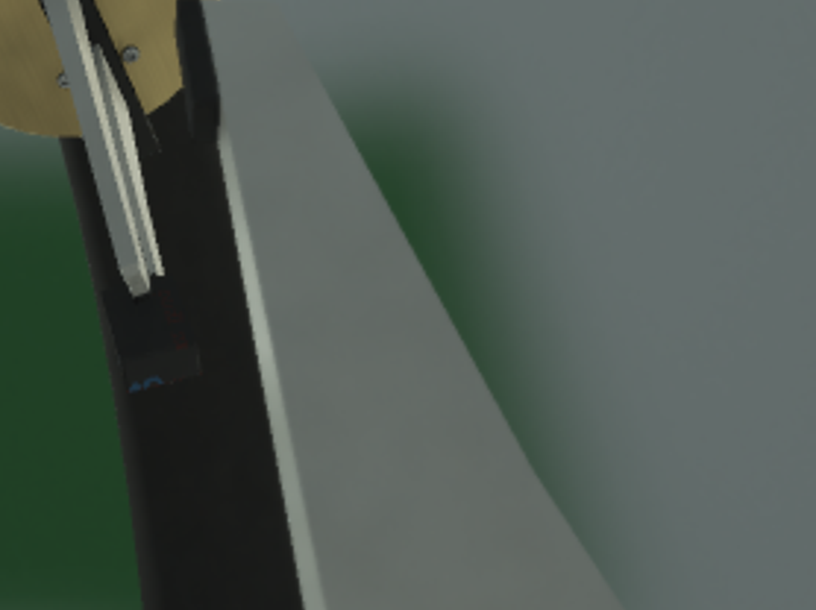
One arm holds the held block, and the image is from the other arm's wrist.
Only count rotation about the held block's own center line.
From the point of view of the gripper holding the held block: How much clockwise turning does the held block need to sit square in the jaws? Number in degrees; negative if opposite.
11
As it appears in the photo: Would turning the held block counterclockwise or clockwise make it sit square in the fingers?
counterclockwise
